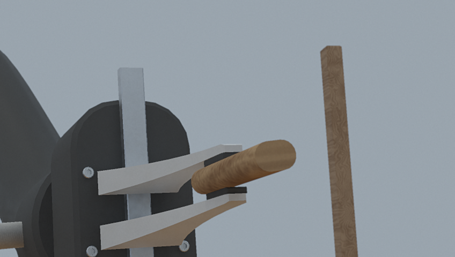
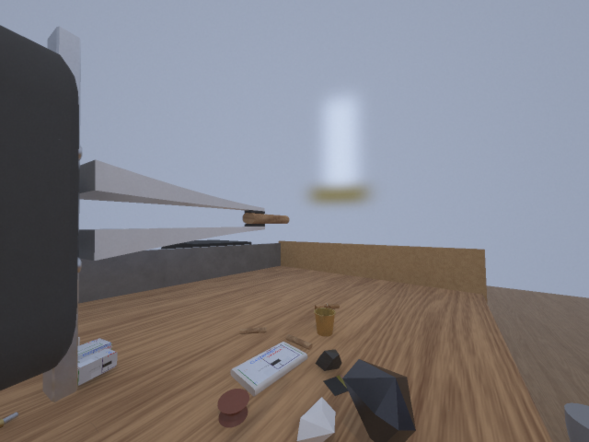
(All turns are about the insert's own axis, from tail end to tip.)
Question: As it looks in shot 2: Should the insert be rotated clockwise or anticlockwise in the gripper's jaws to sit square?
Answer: anticlockwise

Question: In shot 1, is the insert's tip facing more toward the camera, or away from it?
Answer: toward

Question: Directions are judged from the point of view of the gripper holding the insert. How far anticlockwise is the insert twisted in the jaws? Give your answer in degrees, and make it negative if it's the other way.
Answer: -5.4
